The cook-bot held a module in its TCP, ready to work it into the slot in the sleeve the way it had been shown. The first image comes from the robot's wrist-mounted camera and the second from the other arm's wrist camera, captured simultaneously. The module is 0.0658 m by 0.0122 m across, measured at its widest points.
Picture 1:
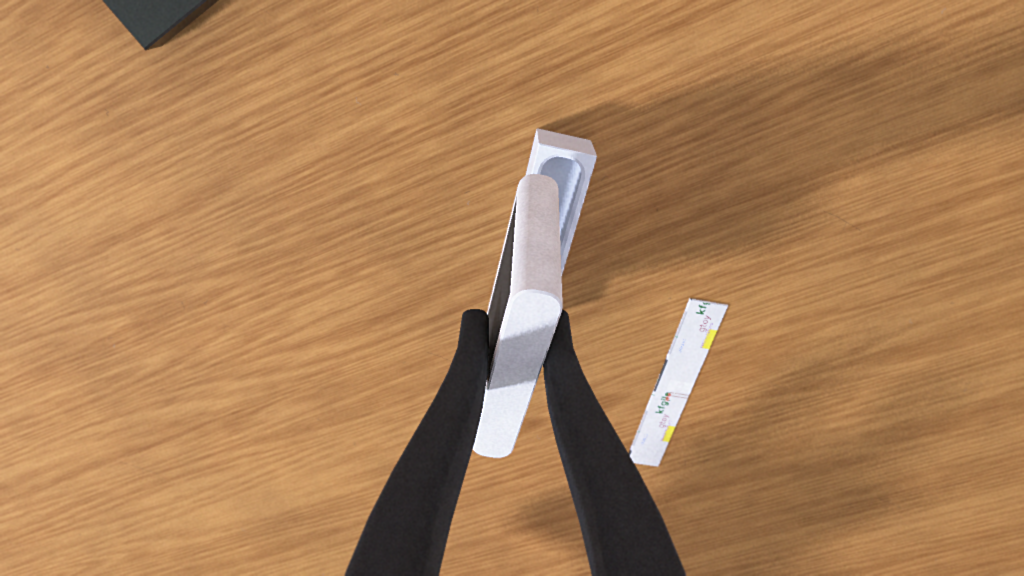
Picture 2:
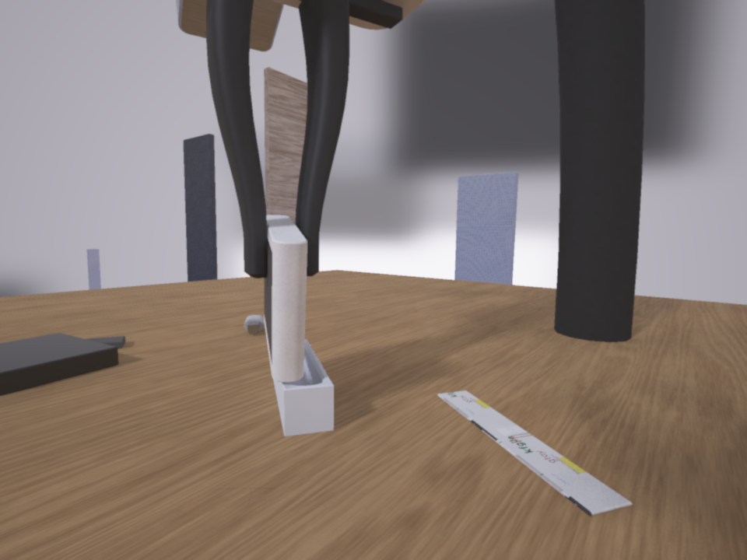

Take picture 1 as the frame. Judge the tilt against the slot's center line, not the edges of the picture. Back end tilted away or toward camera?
away

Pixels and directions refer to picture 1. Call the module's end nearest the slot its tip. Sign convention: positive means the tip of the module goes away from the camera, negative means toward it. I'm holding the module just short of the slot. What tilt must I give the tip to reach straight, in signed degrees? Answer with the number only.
10

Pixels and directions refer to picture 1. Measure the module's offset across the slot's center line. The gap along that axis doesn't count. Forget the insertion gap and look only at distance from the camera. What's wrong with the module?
Too close to the camera.

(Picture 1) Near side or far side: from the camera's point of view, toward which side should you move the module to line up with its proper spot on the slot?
Far side

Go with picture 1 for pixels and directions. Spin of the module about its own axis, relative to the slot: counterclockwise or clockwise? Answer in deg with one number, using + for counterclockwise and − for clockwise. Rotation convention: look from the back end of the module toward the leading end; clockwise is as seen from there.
0

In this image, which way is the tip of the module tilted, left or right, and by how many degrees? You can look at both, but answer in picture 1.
Right, 3 degrees

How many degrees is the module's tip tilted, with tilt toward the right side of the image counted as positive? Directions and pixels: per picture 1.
3°

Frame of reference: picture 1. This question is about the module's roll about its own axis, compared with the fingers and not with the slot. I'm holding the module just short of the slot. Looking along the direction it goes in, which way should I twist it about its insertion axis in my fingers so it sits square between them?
Counterclockwise
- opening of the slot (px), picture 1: (540, 252)
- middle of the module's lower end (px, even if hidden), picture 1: (518, 260)
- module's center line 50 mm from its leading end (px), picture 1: (512, 373)
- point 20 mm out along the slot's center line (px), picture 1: (543, 279)
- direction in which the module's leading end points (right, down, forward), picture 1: [0.04, -0.64, 0.76]
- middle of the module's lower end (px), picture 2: (281, 345)
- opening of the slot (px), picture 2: (297, 359)
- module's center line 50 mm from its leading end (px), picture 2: (282, 236)
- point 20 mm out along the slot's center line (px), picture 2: (297, 316)
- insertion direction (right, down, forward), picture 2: [-0.02, 0.99, 0.11]
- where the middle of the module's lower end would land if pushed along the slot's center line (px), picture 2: (281, 361)
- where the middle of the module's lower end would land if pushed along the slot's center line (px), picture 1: (518, 250)

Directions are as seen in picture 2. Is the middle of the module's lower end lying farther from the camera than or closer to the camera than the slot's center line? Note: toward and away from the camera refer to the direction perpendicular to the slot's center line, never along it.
closer

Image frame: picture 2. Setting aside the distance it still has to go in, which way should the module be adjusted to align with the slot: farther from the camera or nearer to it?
Farther
